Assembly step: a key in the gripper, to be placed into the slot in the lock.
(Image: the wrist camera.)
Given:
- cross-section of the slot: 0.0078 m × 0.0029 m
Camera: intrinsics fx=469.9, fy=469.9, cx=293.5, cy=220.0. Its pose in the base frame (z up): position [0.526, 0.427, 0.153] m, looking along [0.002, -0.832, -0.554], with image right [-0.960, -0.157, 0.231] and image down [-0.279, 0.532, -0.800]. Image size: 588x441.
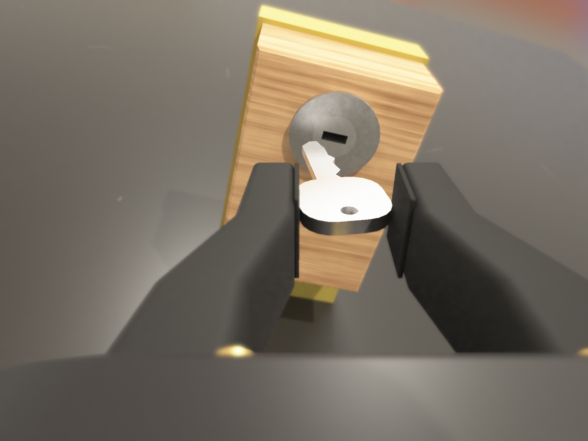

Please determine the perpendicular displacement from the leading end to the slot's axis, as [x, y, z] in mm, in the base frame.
[-6.6, -1.1, 1.5]
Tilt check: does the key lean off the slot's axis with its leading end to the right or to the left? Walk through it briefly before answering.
Leading end at [312, 145]
30 mm back along its center line: [335, 190]
If it were straight, that would be at [316, 199]
The difference has a component of 19.6 px to the right
At about 4.11 px/mm, that's 19.6 / 4.11 = 4.8 mm
Its rear end leans asin(4.8 / 30) = 9° that way, so its leading end points to the left
So: left
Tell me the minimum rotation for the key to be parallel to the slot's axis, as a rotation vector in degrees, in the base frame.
[-6, -1, -7]
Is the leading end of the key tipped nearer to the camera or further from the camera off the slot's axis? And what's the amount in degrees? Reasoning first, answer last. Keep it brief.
If it were straight, the key would be seen about 26° from end-on
It's seen about 24° from end-on
Its rear end leans 26 - 24 = 2° nearer to the camera, so its leading end points further from the camera
So: 2 degrees further
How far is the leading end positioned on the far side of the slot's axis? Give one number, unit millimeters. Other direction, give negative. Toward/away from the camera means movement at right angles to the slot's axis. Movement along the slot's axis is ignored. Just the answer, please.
-1.1
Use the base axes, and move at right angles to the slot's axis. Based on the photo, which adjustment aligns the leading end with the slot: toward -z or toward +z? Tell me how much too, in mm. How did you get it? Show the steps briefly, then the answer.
Move to the right ≈ 6.7 mm, along [-0.92, -0.15, 0.37]
Move further from the camera ≈ 1.1 mm, along [-0.36, -0.06, -0.93]
z: 6.7 × 0.37 + 1.1 × -0.93 = 1.5 mm
So: 1.5 mm +z
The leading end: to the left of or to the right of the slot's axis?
left
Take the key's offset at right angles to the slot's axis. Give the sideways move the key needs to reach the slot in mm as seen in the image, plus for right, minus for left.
+6.7 mm
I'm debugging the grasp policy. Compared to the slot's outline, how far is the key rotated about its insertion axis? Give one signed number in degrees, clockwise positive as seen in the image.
-13°
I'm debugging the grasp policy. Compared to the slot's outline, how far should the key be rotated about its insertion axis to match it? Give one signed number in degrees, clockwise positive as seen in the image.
13°
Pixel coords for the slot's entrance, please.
[334, 137]
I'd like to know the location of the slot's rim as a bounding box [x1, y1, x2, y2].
[321, 130, 348, 144]
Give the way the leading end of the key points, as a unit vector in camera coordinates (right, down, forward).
[-0.15, -0.50, 0.85]
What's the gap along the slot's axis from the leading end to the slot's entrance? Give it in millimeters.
5.7 mm
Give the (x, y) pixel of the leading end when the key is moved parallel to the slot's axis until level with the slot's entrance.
[312, 137]
